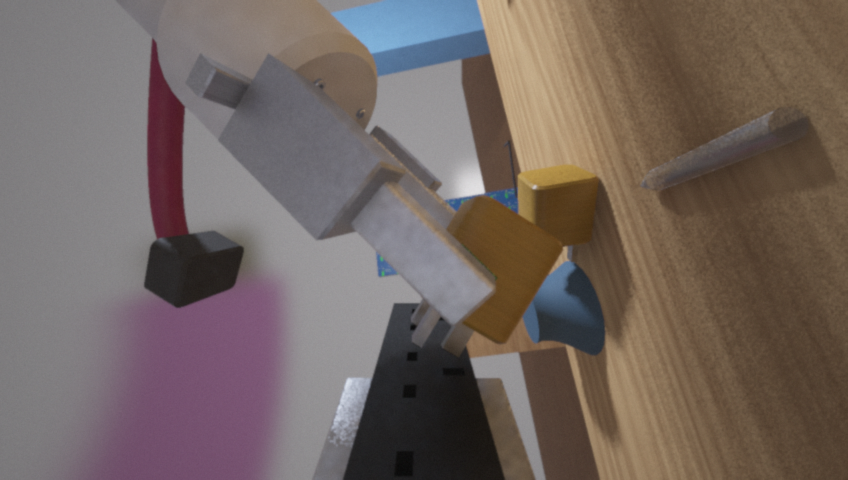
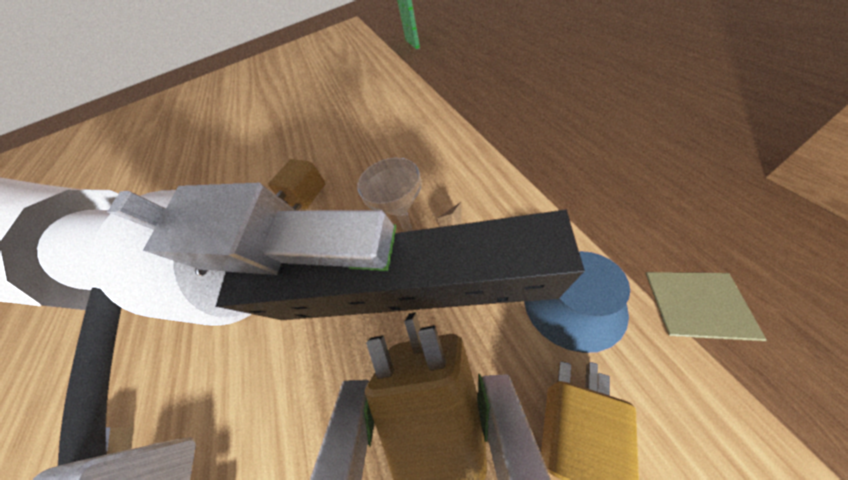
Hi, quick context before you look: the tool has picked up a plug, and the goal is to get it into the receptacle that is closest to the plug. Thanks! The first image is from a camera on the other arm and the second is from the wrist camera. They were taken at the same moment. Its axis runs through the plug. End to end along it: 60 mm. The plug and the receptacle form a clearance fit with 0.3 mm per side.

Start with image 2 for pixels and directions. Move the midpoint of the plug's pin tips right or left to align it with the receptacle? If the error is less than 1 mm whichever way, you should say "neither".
left
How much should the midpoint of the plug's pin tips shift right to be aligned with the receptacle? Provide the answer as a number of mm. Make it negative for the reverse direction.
-7.3
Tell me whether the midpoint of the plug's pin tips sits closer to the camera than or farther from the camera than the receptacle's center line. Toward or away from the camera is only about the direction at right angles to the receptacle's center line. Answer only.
closer
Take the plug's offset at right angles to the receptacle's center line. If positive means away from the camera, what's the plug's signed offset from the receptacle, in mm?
-2.6 mm
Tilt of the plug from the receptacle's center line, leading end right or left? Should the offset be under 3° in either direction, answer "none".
left
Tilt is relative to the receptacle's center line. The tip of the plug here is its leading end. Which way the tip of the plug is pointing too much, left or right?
It points too much to the left.
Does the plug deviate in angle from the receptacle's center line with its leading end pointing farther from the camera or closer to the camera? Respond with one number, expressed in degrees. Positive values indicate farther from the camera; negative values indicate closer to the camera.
-28
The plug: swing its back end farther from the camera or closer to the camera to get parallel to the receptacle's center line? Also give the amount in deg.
closer, 28°
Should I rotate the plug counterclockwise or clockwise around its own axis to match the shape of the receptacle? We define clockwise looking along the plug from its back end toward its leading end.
clockwise
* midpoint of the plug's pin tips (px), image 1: (434, 342)
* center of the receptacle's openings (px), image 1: (434, 371)
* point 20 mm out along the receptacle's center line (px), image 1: (435, 324)
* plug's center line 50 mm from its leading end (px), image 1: (496, 241)
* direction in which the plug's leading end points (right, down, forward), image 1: [-0.52, 0.85, 0.00]
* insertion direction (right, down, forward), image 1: [0.00, 0.99, 0.15]
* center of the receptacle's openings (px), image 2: (389, 305)
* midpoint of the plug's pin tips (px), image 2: (406, 322)
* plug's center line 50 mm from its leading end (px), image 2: (437, 428)
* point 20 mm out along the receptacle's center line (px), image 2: (388, 353)
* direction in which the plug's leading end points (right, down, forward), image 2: [-0.27, -0.96, -0.08]
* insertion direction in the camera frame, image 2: [-0.03, -0.91, 0.42]
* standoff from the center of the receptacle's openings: 8.1 mm
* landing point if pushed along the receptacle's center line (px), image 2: (405, 303)
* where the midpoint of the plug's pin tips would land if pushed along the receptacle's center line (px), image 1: (434, 360)
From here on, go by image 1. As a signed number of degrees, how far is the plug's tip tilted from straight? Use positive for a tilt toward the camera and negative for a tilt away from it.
+10°
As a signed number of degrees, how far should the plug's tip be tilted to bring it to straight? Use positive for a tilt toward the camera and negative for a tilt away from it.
-10°
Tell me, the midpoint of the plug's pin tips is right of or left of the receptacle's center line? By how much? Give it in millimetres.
left, 0.4 mm
